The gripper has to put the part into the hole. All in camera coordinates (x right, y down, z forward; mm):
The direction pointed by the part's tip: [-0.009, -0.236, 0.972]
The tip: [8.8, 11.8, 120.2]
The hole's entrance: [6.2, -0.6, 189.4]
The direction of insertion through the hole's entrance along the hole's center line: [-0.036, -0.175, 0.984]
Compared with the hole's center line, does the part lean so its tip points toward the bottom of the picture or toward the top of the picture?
up
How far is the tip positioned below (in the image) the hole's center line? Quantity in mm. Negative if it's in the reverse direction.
0.0
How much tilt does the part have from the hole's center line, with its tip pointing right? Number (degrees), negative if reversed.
2
